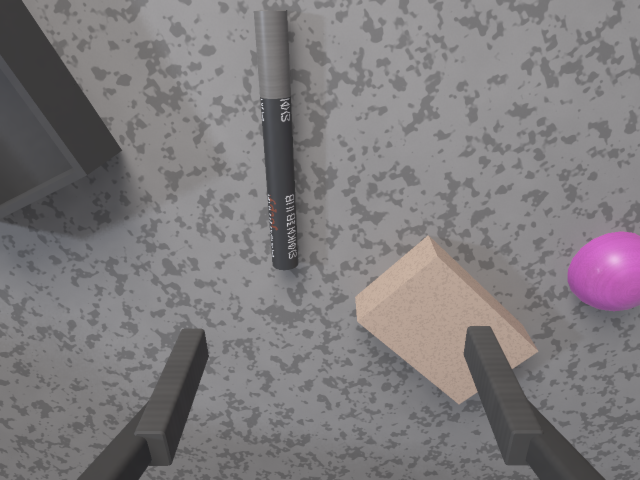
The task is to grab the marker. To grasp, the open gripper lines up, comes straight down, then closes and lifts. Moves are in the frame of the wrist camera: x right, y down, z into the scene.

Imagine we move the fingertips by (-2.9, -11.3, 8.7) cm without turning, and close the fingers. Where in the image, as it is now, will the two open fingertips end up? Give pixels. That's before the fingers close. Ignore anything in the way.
(191, 88) and (355, 84)

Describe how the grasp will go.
It's held firmly, and lifts cleanly.

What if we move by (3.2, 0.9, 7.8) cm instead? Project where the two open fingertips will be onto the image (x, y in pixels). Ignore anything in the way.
(309, 326) and (481, 324)

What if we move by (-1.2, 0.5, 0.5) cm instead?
(176, 354) and (425, 352)
